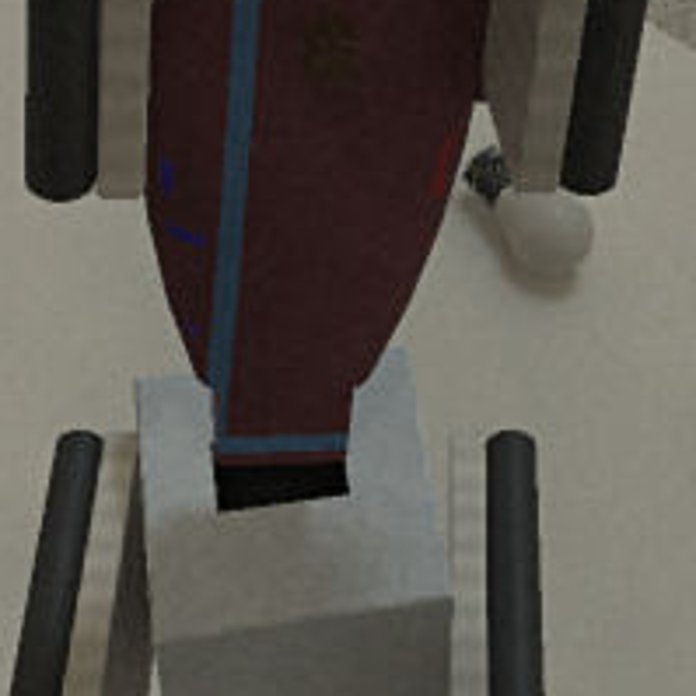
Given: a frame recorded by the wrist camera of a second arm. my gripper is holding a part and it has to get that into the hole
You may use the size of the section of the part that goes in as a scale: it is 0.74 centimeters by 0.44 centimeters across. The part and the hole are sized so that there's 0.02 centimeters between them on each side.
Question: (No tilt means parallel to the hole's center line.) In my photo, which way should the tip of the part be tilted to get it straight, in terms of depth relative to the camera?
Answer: Away from the camera

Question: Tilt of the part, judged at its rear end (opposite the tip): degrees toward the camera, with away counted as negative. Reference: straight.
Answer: -13°

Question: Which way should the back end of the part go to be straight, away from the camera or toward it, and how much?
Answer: Toward the camera, 13 degrees.

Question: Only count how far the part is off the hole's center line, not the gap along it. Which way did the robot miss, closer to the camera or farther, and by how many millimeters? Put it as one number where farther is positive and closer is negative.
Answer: -1 mm

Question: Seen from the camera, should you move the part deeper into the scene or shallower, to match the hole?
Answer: Deeper

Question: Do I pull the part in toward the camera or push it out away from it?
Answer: Push it out away from the camera, 1 mm.

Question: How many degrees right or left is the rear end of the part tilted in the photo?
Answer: 7° right.

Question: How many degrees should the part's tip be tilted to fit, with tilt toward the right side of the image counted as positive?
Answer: 7°

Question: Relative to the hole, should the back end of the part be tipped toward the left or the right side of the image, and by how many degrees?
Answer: Toward the left side, 7 degrees
